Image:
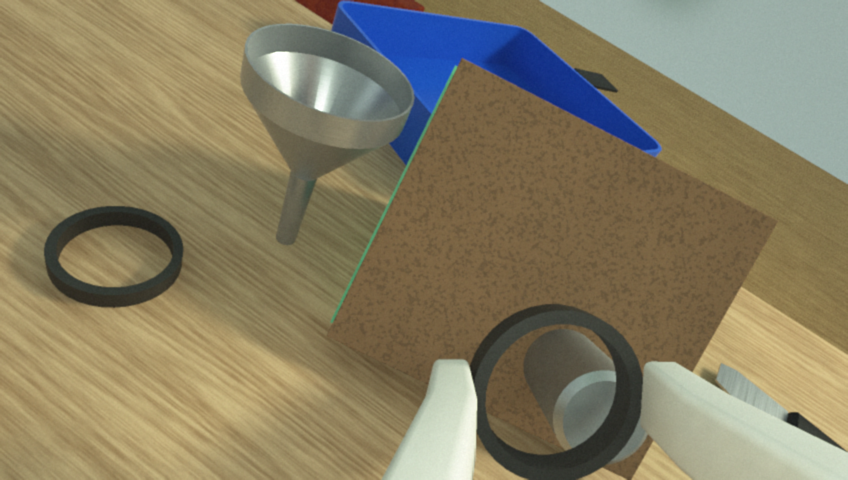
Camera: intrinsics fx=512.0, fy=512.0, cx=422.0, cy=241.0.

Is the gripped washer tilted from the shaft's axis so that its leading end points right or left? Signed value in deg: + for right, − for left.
-6.0
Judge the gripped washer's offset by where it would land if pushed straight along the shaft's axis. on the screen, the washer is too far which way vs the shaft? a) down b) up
b
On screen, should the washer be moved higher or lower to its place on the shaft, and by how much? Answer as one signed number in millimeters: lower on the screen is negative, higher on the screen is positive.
-12.0 mm
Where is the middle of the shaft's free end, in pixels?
x=605, y=421
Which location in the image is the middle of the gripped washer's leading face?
x=548, y=386
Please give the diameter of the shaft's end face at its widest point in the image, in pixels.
85 px
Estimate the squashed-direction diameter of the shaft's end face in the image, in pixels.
80 px
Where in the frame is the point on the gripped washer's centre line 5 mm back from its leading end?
x=556, y=394
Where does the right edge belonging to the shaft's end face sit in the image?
x=647, y=421
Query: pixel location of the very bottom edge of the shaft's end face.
x=603, y=461
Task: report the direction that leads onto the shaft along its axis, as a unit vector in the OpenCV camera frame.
[0.00, -0.11, 0.99]
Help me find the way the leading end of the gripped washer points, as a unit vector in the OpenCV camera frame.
[-0.11, -0.09, 0.99]
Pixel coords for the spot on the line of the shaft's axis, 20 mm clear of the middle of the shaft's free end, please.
x=638, y=464
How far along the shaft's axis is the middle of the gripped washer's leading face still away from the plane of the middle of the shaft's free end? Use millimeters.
6.8 mm
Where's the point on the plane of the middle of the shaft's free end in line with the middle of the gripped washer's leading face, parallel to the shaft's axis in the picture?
x=541, y=375
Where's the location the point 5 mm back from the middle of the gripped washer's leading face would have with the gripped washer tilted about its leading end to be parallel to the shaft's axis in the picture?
x=553, y=395
